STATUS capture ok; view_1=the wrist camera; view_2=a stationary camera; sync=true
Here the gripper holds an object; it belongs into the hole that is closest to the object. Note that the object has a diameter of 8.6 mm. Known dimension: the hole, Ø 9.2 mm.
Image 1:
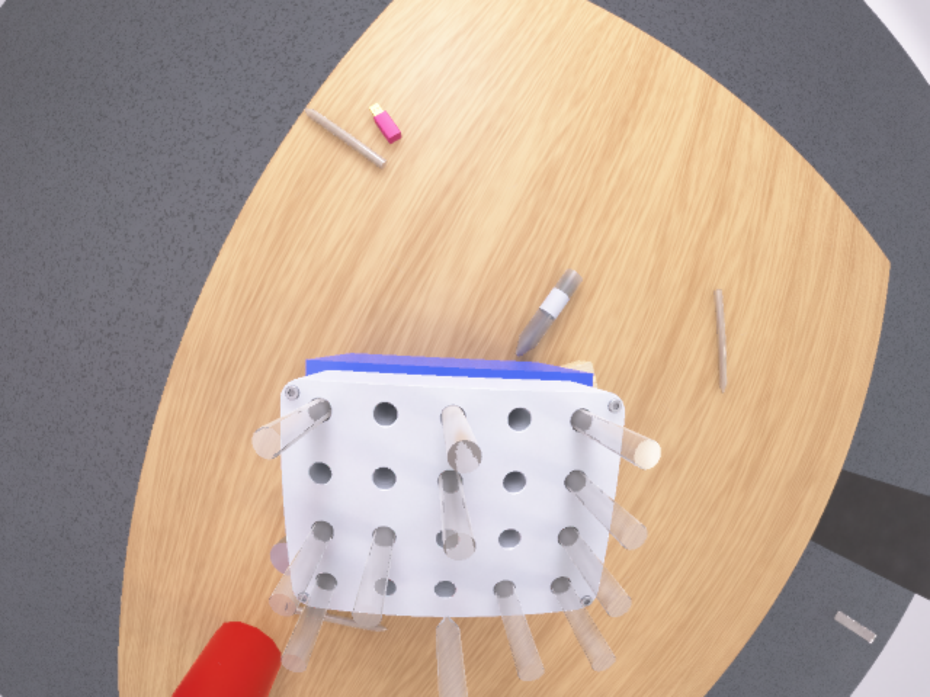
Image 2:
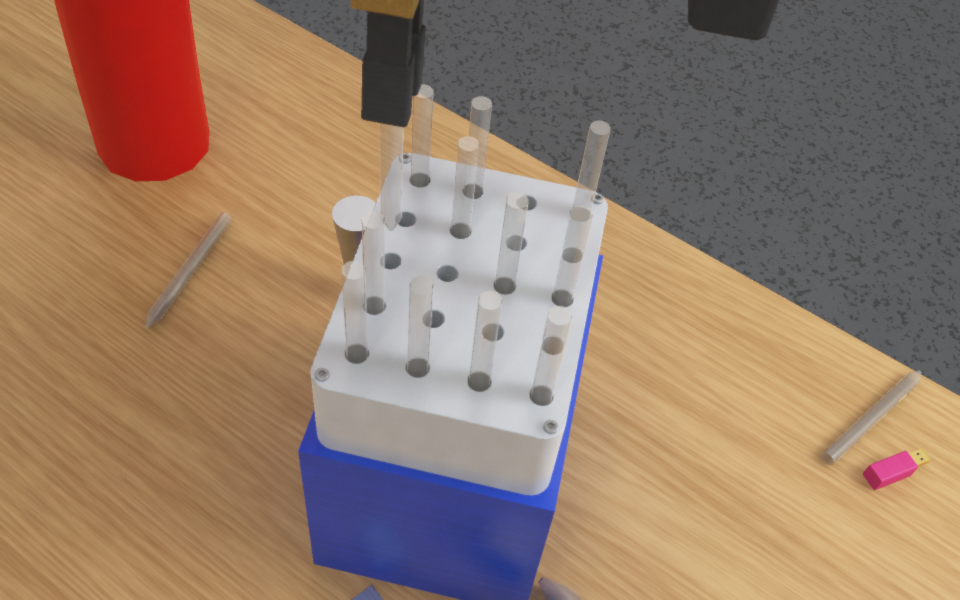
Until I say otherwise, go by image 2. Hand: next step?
It's lined up and straight, so guide it straight in.
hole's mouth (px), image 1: x=445, y=589
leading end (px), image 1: x=446, y=618
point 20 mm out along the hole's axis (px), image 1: x=447, y=617
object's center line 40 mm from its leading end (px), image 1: x=453, y=692
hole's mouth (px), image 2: x=390, y=260
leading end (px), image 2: x=391, y=229
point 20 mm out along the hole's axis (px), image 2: x=390, y=229
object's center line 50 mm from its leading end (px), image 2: x=391, y=141
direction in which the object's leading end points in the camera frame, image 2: [-0.07, 0.61, 0.79]
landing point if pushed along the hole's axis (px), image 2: x=390, y=260
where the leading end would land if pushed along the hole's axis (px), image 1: x=444, y=589

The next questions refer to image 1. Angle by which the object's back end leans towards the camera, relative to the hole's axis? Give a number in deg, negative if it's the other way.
0

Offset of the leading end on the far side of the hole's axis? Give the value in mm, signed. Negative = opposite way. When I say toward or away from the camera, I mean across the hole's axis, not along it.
-0.1

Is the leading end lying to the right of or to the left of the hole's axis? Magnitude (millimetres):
left, 0.2 mm

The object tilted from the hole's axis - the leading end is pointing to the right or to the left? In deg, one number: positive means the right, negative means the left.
0
